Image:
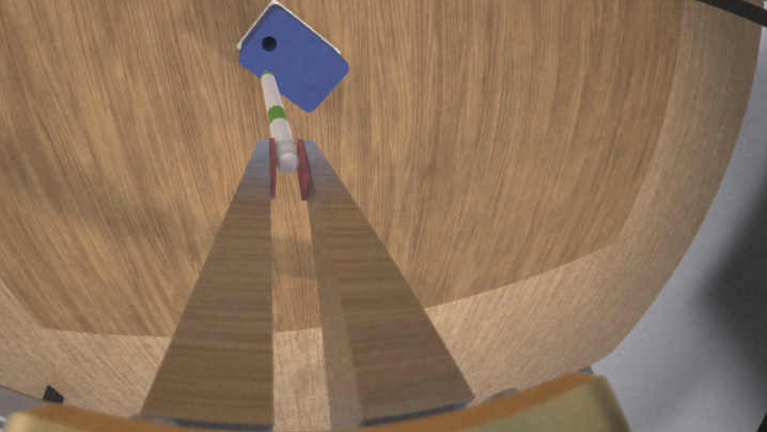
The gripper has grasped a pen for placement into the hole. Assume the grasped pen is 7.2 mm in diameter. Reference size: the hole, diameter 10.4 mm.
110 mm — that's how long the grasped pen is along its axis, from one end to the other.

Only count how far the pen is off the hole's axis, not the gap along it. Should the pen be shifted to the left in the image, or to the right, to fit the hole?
It should be shifted to the right.

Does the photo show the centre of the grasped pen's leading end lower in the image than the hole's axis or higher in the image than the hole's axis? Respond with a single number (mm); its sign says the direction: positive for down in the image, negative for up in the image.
8.3

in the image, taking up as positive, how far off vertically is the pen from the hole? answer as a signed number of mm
-8.3 mm

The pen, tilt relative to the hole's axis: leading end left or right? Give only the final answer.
left

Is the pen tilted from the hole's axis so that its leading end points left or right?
left
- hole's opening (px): [269, 44]
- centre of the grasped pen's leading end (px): [265, 69]
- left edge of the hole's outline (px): [261, 43]
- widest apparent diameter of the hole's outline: 15 px
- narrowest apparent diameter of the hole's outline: 15 px
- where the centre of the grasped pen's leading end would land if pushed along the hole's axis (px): [264, 55]
